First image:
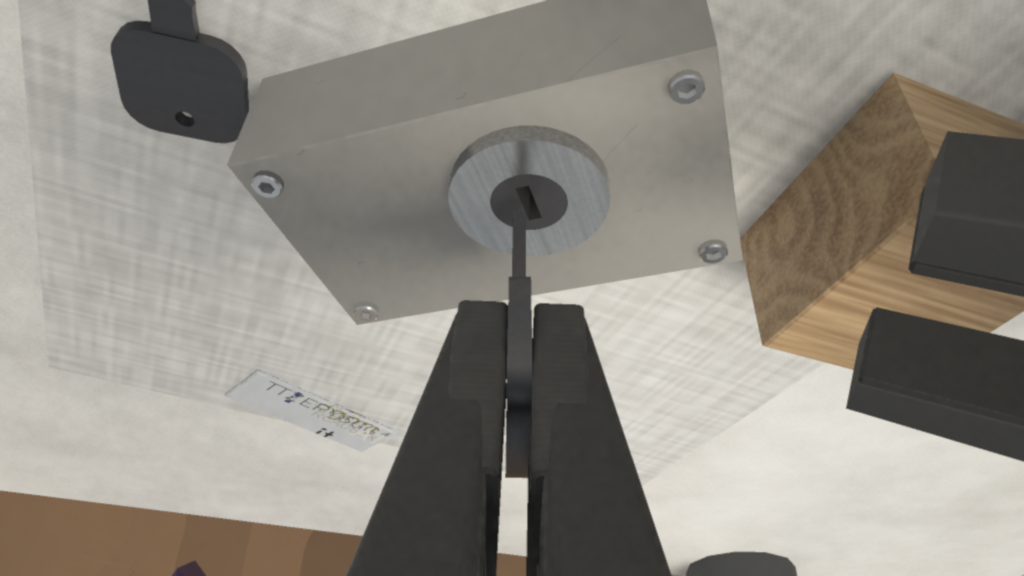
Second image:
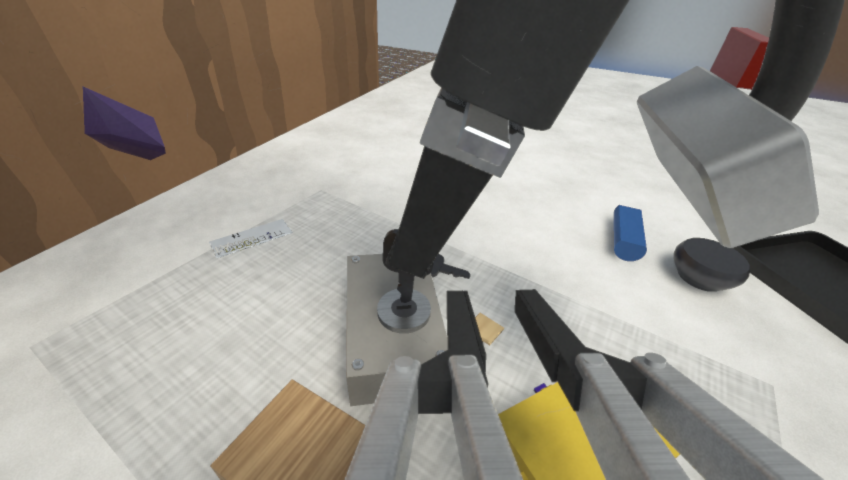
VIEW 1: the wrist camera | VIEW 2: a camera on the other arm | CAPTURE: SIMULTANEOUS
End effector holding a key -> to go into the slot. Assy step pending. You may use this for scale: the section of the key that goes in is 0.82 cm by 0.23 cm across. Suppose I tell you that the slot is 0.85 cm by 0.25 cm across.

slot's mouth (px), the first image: (528, 203)
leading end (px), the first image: (519, 216)
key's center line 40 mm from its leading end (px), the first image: (517, 405)
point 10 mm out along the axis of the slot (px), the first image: (527, 243)
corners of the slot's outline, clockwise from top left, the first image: (515, 188), (528, 185), (542, 217), (529, 220)
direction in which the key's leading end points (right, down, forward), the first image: [0.01, -0.74, 0.67]
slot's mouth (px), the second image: (404, 307)
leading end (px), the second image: (403, 301)
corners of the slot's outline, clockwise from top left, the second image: (396, 306), (411, 305), (412, 308), (396, 309)
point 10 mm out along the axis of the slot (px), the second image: (404, 294)
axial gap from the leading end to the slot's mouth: 3.0 mm
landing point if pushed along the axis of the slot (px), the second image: (403, 304)
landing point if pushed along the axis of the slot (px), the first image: (519, 205)
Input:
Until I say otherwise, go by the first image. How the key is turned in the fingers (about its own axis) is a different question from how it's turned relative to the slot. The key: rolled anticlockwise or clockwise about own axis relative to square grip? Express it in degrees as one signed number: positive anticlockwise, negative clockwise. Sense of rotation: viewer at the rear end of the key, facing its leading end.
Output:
0.0
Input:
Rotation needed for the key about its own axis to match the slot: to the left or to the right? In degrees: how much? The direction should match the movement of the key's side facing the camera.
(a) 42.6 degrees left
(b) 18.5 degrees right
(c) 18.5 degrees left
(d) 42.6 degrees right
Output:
c
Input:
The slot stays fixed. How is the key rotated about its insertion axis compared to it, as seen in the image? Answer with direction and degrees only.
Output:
clockwise 18.5 degrees
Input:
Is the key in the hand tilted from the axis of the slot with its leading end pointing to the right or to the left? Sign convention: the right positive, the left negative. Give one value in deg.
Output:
-1.4
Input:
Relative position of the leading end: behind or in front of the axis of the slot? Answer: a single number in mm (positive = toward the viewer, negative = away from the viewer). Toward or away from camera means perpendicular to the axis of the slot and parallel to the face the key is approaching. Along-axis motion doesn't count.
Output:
-0.6
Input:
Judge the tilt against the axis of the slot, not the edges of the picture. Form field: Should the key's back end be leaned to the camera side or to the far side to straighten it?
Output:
The back end should be leaned 3.3° to the far side.
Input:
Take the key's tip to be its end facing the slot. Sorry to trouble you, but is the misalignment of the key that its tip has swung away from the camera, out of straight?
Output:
Yes
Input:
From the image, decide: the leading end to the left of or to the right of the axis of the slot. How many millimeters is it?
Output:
left, 1.7 mm
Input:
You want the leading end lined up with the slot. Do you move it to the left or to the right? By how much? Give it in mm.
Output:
right, 1.7 mm
